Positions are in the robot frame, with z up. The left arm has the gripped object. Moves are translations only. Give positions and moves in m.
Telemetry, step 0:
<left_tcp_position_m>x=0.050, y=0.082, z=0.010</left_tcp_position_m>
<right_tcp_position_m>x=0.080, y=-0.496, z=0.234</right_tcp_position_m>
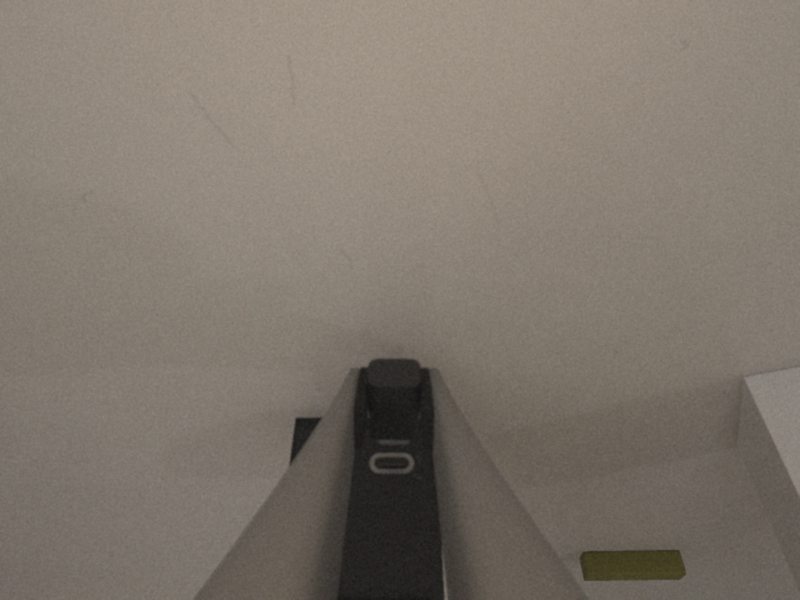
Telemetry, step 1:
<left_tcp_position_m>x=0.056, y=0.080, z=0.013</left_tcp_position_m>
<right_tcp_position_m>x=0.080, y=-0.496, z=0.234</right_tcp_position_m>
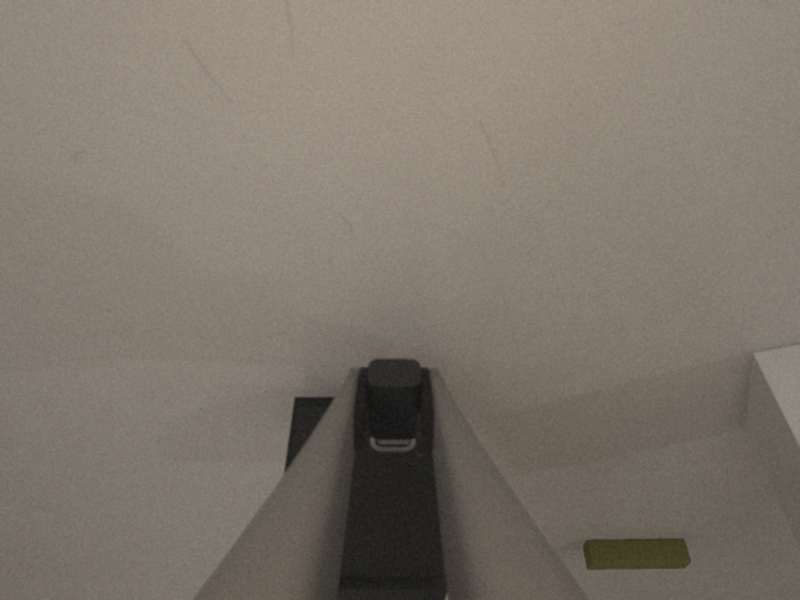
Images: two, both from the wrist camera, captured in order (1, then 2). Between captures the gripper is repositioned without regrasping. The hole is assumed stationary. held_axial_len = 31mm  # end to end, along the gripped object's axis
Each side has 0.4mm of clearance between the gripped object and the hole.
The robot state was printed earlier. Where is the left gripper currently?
x=0.056, y=0.080, z=0.013
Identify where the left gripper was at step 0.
x=0.050, y=0.082, z=0.010
